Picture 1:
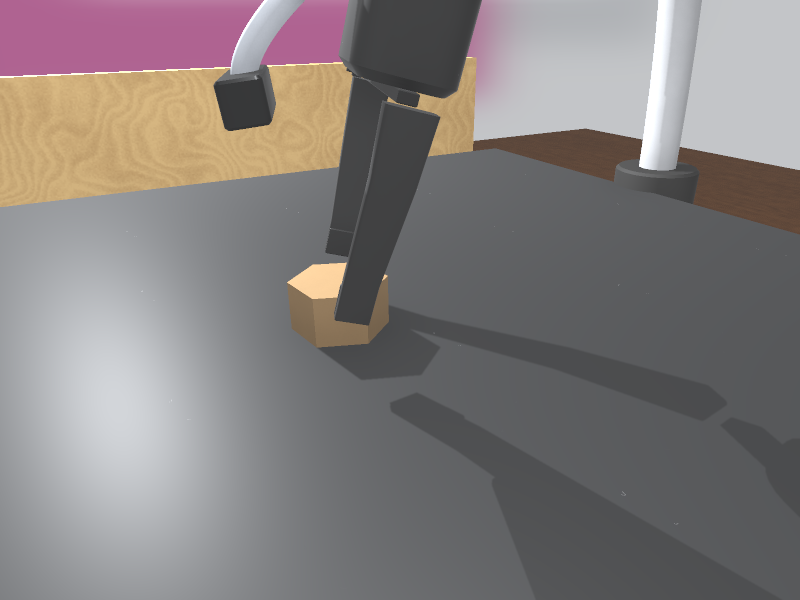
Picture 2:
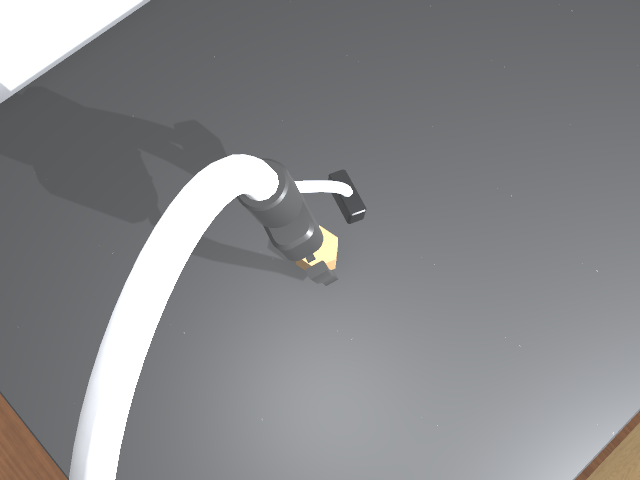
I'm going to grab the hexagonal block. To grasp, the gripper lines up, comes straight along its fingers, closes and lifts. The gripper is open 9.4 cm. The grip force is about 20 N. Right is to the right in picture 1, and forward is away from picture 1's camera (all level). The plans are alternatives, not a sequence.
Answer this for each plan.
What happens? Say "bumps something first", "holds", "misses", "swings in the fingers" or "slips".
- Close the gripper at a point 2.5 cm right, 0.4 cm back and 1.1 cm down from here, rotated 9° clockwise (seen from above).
slips
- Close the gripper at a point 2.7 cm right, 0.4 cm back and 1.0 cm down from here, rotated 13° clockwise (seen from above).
slips
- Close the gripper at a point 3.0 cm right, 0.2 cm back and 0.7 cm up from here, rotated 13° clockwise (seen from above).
misses
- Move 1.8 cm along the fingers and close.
holds
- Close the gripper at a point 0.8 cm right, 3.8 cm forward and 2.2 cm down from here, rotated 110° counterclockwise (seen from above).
bumps something first
